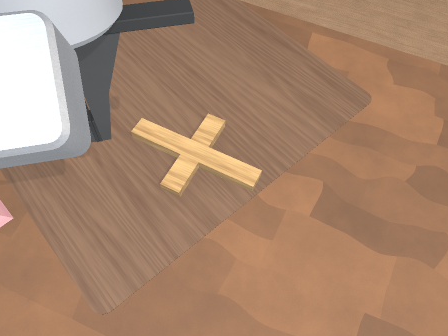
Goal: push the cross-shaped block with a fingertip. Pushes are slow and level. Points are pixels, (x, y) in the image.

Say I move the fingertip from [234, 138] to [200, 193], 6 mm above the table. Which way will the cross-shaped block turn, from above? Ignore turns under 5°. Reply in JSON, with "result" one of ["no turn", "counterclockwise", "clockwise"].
{"result": "clockwise"}
